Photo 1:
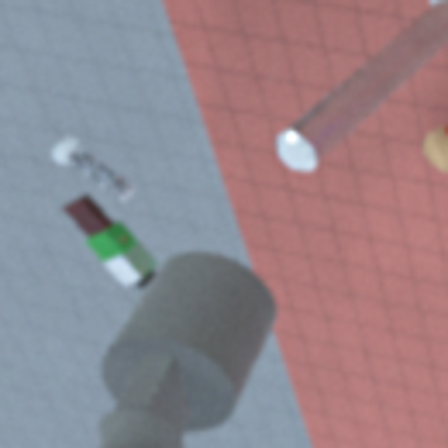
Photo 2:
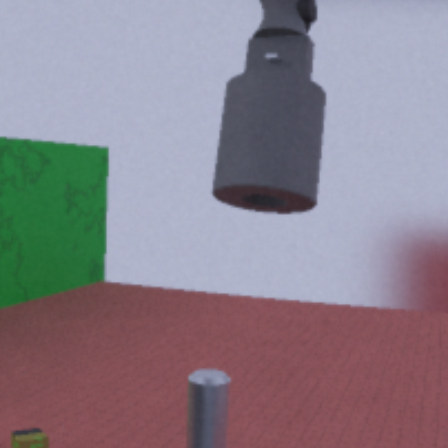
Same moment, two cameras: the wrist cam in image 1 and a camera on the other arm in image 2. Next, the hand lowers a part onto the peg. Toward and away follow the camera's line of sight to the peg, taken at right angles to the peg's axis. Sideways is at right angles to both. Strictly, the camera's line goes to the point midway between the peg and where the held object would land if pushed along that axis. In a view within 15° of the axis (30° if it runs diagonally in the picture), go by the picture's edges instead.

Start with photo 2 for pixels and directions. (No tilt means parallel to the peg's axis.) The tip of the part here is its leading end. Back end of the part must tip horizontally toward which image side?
Left

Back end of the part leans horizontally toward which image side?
Right

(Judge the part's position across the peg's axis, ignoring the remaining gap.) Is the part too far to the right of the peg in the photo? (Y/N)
Y

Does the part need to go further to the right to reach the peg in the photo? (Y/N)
N

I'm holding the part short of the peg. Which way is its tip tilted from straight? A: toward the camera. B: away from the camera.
A

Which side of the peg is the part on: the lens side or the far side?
the far side

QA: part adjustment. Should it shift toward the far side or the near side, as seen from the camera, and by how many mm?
Near side, 1.7 mm

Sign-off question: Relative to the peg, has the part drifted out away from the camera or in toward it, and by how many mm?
Out away from the camera, 1.7 mm
